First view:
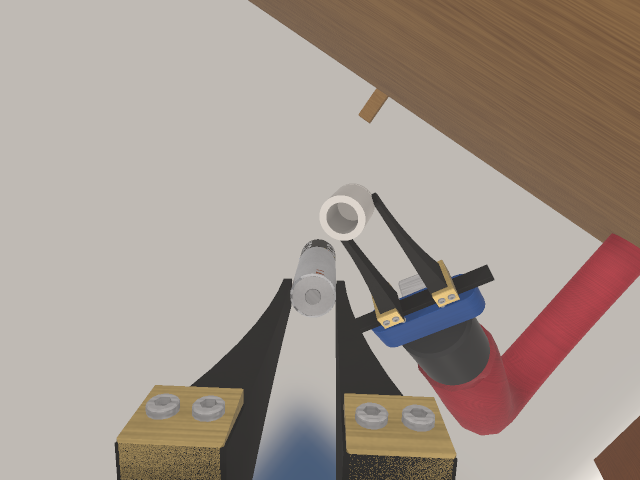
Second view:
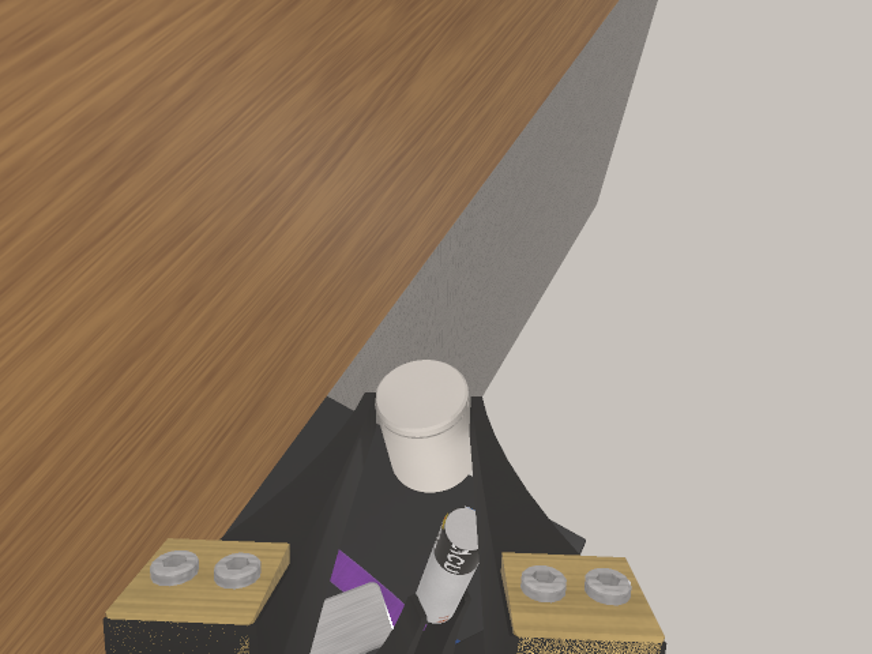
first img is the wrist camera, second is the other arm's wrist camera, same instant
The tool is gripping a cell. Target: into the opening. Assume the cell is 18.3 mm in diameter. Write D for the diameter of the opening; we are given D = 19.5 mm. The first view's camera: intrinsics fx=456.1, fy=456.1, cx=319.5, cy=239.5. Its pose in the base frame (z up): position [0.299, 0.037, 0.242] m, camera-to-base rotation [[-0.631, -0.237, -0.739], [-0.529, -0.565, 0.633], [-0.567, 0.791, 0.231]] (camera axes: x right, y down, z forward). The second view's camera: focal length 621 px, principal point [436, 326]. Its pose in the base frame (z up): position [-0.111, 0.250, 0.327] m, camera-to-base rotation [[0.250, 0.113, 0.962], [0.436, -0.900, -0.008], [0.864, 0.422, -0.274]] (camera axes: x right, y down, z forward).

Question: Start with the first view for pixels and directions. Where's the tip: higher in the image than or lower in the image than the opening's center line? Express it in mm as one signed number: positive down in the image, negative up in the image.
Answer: 10.2
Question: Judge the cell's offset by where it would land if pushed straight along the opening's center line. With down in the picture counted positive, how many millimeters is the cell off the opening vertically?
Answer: 10.2 mm
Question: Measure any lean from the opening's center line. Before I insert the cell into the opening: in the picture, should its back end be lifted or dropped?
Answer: Dropped
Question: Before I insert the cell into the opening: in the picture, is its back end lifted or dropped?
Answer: Lifted
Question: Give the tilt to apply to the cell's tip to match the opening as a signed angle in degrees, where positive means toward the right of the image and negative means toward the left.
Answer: +14.7°
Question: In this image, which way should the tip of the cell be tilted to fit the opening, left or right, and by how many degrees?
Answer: Right, 14.7 degrees
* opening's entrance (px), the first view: [342, 218]
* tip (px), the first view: [318, 255]
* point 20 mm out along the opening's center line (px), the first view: [333, 228]
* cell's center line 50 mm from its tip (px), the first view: [314, 284]
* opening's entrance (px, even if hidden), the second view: [433, 455]
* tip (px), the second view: [467, 528]
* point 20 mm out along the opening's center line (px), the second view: [439, 488]
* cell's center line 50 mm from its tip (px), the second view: [441, 587]
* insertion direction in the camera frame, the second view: [-0.11, -0.72, -0.68]
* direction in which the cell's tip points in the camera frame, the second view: [0.18, -0.71, -0.68]
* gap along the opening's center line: 36.1 mm
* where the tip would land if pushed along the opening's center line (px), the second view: [458, 472]
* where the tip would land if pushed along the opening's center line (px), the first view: [335, 233]
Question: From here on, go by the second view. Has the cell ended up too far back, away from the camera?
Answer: No
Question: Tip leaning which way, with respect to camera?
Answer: Toward the camera.
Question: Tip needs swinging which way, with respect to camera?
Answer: Away from the camera.
